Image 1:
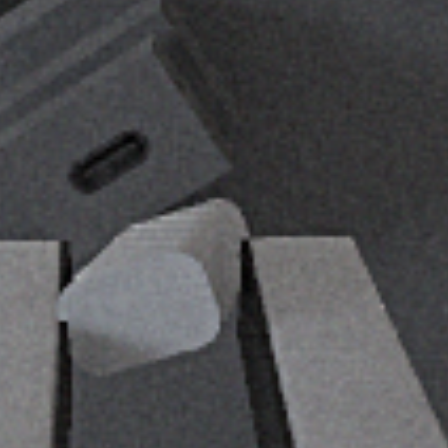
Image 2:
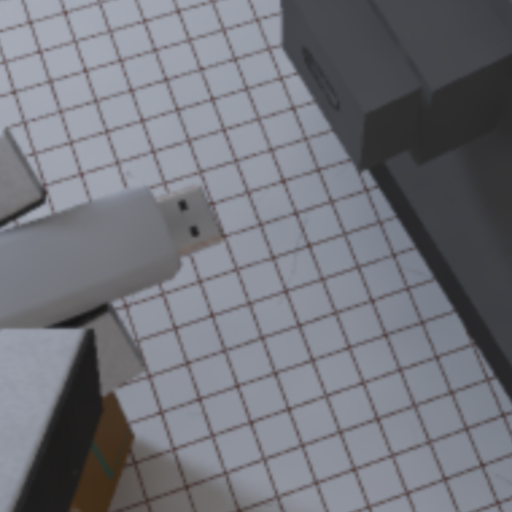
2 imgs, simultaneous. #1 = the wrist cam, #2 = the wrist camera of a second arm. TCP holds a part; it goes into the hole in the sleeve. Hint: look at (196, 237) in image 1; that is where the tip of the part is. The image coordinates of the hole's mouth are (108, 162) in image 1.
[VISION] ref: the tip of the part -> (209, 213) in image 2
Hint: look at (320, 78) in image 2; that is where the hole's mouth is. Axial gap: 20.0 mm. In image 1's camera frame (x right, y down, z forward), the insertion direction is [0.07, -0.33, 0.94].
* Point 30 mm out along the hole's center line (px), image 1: (87, 261)
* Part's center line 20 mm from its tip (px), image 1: (164, 279)
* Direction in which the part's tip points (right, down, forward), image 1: [0.20, -0.15, 0.97]
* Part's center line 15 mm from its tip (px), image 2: (101, 252)
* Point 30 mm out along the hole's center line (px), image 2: (106, 177)
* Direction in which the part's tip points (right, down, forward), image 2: [0.85, -0.35, 0.40]
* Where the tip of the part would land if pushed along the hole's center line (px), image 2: (346, 147)
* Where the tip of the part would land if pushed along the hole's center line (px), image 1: (197, 173)
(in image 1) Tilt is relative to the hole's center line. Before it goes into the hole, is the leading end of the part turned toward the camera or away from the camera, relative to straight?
away
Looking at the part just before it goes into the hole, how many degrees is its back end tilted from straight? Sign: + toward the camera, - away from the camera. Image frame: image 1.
+9°
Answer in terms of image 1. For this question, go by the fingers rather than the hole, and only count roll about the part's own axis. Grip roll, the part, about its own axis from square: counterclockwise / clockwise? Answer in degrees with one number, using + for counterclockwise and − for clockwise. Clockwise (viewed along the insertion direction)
19
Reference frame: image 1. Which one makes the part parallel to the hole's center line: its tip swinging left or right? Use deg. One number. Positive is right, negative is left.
-8
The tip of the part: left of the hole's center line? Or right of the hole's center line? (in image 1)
Right
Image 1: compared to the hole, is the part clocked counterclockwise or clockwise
clockwise
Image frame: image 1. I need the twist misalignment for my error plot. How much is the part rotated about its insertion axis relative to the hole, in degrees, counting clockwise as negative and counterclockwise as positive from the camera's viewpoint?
-13°
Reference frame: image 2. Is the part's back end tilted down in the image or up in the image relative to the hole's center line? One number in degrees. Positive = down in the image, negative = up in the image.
-6
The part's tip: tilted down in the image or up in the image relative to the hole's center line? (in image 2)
Down
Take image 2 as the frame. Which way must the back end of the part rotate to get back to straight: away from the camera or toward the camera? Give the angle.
Away from the camera, 11°
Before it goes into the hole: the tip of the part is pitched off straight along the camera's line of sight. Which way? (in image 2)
Away from the lens
